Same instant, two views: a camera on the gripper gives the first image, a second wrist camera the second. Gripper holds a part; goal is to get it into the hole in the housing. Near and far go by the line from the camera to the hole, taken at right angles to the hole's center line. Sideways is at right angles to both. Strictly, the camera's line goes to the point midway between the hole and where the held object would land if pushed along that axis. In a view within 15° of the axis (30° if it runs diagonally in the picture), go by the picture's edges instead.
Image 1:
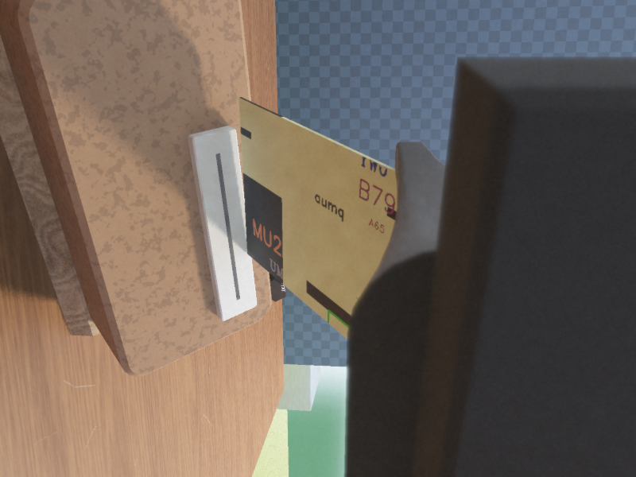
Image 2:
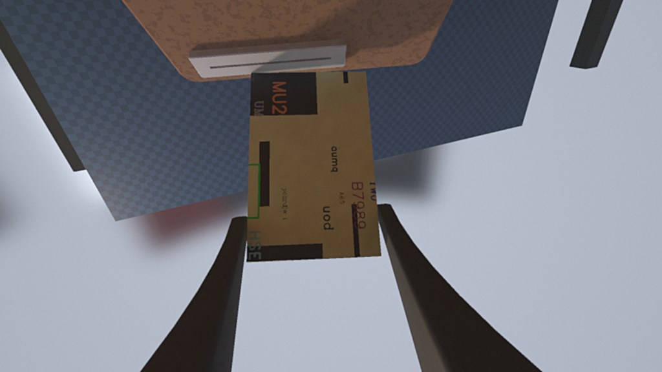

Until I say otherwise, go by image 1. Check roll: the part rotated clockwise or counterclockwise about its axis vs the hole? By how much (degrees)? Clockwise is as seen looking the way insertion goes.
2 degrees clockwise

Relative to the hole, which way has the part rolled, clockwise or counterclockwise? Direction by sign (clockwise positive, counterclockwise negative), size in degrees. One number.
2

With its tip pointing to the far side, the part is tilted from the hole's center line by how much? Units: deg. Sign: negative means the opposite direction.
-2
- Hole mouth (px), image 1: (228, 232)
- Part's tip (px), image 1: (244, 181)
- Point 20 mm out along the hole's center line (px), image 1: (260, 256)
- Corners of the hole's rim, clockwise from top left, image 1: (216, 156), (220, 155), (240, 296), (236, 298)
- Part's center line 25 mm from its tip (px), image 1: (288, 211)
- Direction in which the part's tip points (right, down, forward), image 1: [-0.62, -0.42, 0.67]
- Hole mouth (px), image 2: (271, 62)
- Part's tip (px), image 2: (309, 72)
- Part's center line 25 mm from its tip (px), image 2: (310, 120)
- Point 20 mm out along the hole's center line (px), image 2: (273, 102)
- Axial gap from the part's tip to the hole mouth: 2 mm
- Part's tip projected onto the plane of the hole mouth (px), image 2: (308, 69)
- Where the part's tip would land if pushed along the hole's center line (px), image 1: (241, 180)

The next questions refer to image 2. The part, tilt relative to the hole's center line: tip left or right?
Right

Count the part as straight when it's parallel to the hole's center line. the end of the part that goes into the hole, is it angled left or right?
right
